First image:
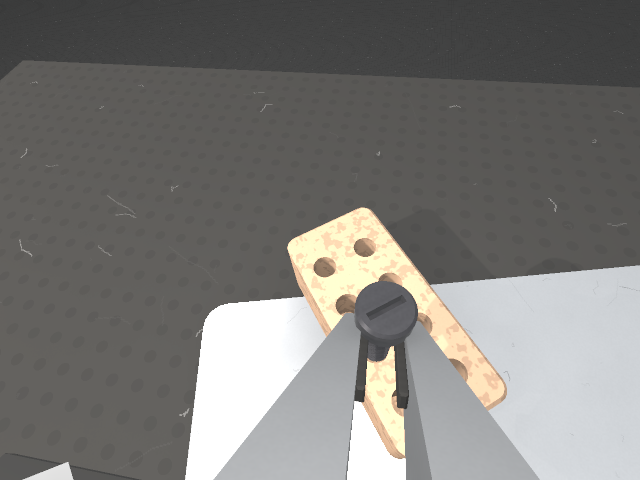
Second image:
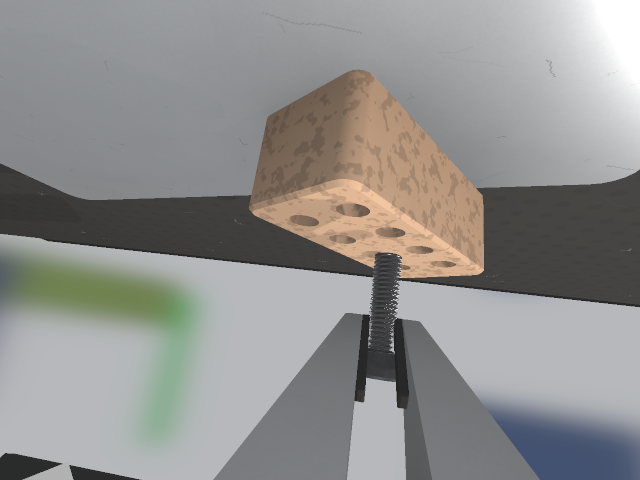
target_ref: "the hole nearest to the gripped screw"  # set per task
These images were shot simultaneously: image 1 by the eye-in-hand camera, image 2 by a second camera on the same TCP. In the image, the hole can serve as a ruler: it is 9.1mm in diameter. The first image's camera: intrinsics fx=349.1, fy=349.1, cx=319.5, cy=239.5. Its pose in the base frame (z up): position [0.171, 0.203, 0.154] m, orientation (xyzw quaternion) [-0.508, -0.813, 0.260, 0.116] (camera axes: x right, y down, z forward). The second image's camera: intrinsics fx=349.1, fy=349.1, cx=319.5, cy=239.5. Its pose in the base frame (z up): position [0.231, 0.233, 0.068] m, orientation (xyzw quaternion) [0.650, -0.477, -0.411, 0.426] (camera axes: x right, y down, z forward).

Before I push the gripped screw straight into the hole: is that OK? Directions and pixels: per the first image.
Not yet. Swing the gripped screw's tail end 2° towards the camera, pivoting on its tip. Move the gripped screw 2 mm away from the camera. Then slide it straight in.
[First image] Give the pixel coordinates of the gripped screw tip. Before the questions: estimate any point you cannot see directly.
(375, 349)
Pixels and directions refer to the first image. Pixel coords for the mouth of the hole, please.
(374, 349)
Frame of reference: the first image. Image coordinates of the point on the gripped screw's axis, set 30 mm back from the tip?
(385, 312)
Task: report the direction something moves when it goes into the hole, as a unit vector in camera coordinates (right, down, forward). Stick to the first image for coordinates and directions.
[0.08, 0.54, 0.84]
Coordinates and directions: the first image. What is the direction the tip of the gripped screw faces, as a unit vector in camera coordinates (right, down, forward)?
[0.05, 0.57, 0.82]
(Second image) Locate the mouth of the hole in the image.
(389, 232)
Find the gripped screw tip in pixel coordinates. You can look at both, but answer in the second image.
(388, 255)
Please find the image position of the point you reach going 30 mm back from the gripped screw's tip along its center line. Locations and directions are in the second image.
(378, 365)
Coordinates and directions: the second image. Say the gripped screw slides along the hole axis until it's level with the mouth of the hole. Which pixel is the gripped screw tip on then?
(390, 230)
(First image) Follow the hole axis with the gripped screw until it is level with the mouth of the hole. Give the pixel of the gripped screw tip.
(374, 356)
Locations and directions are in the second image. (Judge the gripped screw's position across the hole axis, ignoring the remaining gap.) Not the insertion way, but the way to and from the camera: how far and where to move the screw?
2 mm farther from the camera
